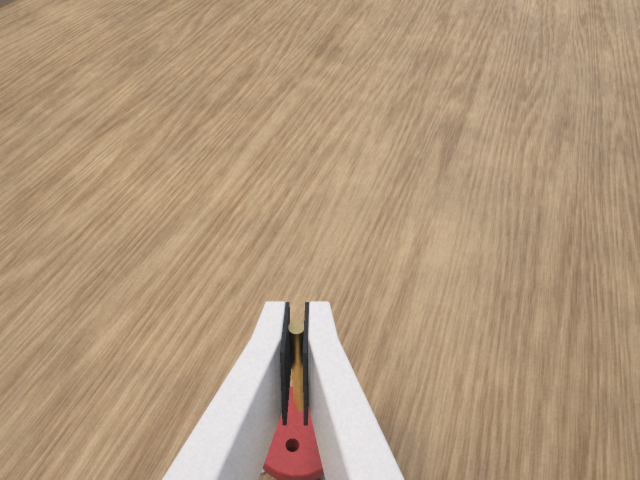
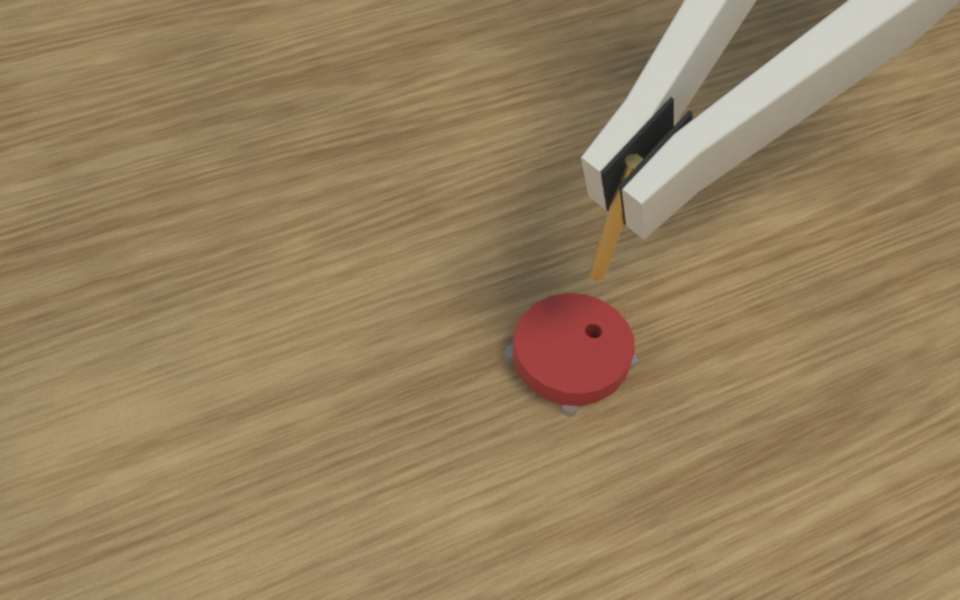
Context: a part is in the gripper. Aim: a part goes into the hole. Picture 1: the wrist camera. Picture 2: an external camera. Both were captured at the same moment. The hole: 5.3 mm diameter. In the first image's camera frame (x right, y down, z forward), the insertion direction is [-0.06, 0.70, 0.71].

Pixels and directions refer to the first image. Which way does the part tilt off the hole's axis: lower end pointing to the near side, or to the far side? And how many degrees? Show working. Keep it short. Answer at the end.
If it were straight, the part would be seen about 27° from end-on
It's seen about 27° from end-on
Its top leans 27 - 27 = 0°
Answer: 0 degrees
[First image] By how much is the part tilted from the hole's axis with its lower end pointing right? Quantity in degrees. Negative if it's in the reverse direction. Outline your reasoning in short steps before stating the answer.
Lower end at (300, 405)
30 mm back along its center line: (298, 359)
If it were straight, that would be at (304, 359)
The difference has a component of 6.2 px left
At about 3.26 px/mm, that's 6.2 / 3.26 = 1.9 mm
Its top leans asin(1.9 / 30) = 4° that way, so its lower end points right
Answer: 4
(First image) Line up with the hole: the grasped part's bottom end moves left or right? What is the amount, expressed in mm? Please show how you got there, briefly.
Lower end at (300, 405), hole at (292, 445)
Gap along the axis ≈ 27.8 mm
Pushed straight in, it lands at (298, 439)
Its miss has a component of 5.2 px right
Scale that way ≈ 2.61 px/mm
Offset = 5.2 / 2.61 = 2.0 mm
Answer: Left, 2.0 mm
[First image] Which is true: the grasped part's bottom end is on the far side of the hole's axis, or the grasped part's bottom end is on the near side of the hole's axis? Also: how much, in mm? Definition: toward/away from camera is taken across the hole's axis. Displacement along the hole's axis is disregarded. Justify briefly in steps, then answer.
The first image: lower end at (300, 405), hole at (292, 445)
The second image: lower end at (597, 274), hole at (593, 330)
Let g be the gap along the axis, d the offset away from the first image's camera, and s the offset to the right in the first image
s ≈ 2.0 mm
In the first image it looks 13.0 mm out along the axis: 0.39 g + 0.92 d - 0.01 s = 13.0
In the second image it looks 15.6 mm out along the axis: 0.59 g - 0.69 d + 0.42 s = 15.6
Solving: g = 27.8 mm, d = 2.4 mm
Answer: Far side, 2.4 mm
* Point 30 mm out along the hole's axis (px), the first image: (294, 408)
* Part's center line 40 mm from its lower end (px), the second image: (628, 180)
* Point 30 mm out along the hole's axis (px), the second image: (609, 269)
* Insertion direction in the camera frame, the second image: [-0.06, 0.60, 0.80]
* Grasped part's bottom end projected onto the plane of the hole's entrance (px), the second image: (583, 331)
